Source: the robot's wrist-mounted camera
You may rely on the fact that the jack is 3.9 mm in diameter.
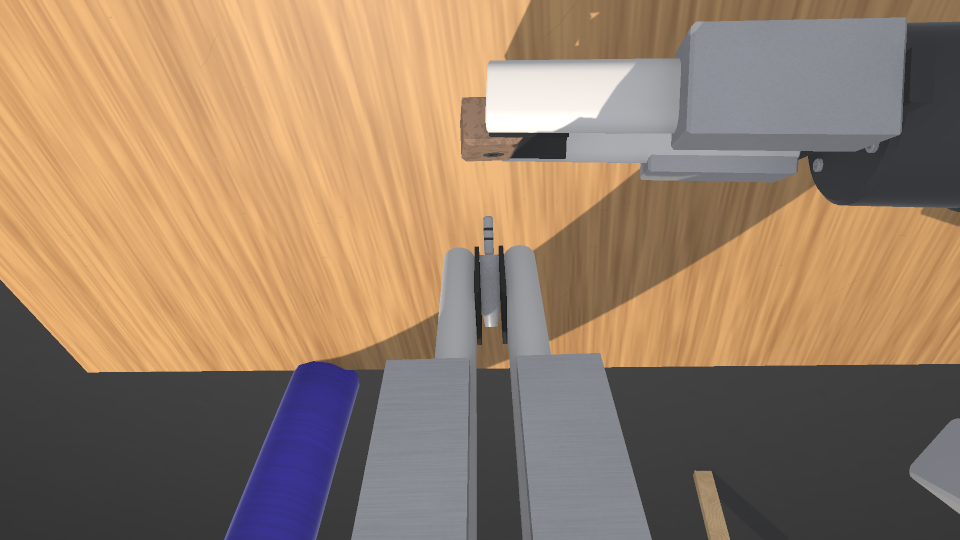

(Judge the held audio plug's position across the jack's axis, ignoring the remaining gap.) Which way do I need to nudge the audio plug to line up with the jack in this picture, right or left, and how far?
Right, 3 mm

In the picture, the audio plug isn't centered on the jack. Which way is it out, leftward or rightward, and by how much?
Leftward, 3 mm

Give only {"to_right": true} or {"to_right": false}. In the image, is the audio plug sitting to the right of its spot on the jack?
{"to_right": false}

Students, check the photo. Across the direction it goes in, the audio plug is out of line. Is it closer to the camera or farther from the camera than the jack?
Closer

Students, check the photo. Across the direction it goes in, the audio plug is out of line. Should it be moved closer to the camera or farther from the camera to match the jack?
Farther

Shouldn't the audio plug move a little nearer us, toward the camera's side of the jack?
No
